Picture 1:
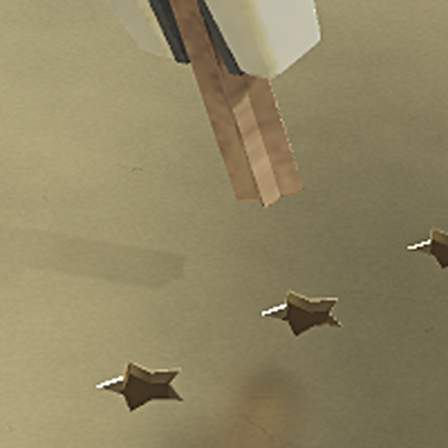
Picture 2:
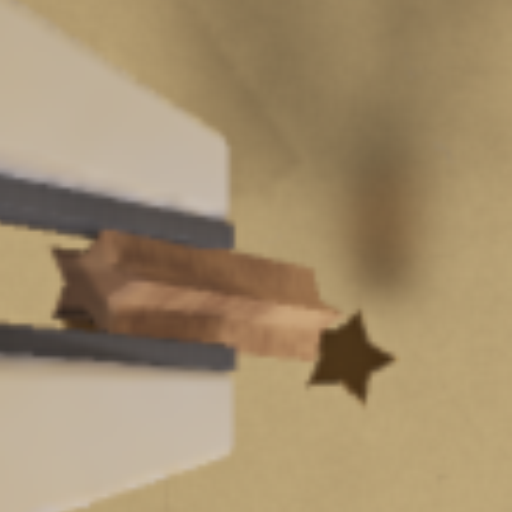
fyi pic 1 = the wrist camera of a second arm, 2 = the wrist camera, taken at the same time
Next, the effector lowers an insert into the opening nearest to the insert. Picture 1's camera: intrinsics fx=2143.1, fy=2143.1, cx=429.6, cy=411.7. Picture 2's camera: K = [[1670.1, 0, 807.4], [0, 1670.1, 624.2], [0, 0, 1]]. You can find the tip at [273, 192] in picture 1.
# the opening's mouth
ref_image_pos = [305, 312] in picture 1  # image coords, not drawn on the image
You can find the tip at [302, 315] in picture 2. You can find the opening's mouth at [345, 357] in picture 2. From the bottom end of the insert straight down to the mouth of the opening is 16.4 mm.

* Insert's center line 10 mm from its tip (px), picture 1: [253, 131]
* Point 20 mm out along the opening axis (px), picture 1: [309, 193]
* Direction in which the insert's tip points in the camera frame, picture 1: [0.24, 0.80, 0.54]
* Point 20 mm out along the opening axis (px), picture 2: [296, 393]
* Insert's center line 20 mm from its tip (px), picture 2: [202, 299]
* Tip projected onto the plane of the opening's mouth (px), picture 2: [343, 291]
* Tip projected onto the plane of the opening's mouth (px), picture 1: [271, 289]

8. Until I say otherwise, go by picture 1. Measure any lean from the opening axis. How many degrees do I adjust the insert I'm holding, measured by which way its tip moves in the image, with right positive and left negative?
-17°

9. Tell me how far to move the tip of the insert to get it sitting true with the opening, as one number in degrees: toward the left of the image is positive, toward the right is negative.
17°

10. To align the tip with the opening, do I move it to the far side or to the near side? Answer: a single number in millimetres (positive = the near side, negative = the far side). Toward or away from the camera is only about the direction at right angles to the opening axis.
5.9

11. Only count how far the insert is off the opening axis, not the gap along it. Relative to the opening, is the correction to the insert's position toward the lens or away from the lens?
Toward the lens

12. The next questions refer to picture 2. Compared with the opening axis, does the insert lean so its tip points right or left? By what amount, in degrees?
Right, 11°

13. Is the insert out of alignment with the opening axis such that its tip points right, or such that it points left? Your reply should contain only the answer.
Right
